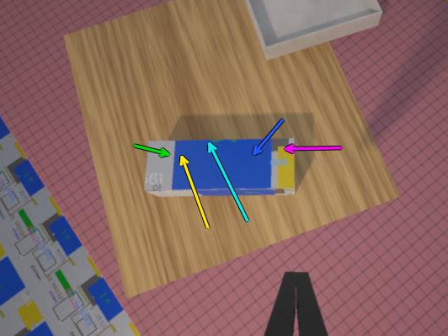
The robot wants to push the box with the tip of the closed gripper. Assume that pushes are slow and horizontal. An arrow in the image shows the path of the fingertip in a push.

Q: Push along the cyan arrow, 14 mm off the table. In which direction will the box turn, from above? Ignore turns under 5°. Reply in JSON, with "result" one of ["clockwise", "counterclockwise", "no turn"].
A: {"result": "no turn"}

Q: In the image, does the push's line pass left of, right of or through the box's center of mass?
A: Through it

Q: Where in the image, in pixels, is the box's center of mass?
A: (223, 168)
